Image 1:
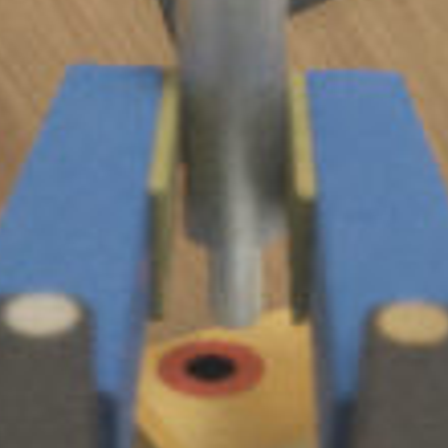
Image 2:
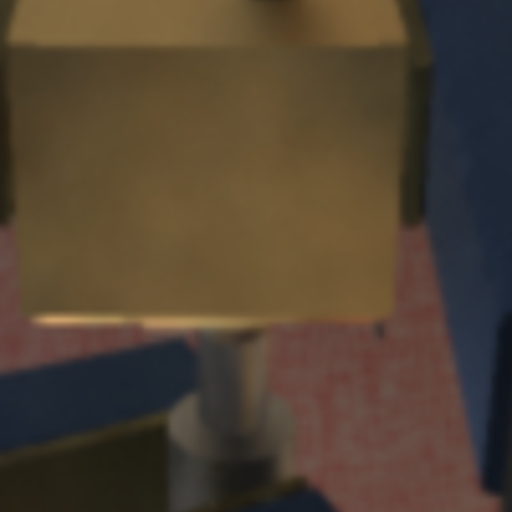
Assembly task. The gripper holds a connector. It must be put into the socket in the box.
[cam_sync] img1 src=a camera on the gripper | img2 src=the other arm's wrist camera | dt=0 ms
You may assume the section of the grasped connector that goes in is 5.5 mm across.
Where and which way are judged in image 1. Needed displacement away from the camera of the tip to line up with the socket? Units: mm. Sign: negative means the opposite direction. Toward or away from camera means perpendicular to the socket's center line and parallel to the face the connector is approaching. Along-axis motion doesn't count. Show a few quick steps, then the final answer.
Image 1: tip at [236, 321], socket at [210, 368]
Image 2: tip at [233, 316], socket at [265, 260]
Let g be the gap along the axis, d the offset away from image 1's camera, and s the offset to the right in image 1
s ≈ 2.7 mm
In image 1 it looks 4.8 mm out along the axis: 0.83 g + 0.56 d - 0.01 s = 4.8
In image 2 it looks -2.4 mm across the axis (right is positive): 0.88 d - 0.48 s = -2.4
Solving: g = 6.7 mm, d = -1.3 mm
Answer: 1.3
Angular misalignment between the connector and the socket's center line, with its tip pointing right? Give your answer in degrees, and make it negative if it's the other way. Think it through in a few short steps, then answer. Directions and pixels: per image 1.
Tip at [236, 321]
30 mm back along its center line: [231, 46]
If it were straight, that would be at [231, 46]
The difference has a component of 0.0 px left
At about 10.73 px/mm, that's 0.0 / 10.73 = 0.0 mm
Its back end leans asin(0.0 / 30) = 0° that way
Answer: 0
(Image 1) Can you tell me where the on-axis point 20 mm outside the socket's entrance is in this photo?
[206, 200]
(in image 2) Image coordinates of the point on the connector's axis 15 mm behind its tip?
[232, 458]
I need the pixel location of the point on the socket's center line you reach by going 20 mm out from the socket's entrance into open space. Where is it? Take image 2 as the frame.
[261, 458]
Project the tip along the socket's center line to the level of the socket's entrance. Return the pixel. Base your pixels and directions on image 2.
[234, 246]
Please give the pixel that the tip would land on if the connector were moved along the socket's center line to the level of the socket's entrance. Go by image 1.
[237, 374]
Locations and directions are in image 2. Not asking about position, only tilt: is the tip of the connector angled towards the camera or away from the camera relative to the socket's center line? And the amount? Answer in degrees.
0 degrees
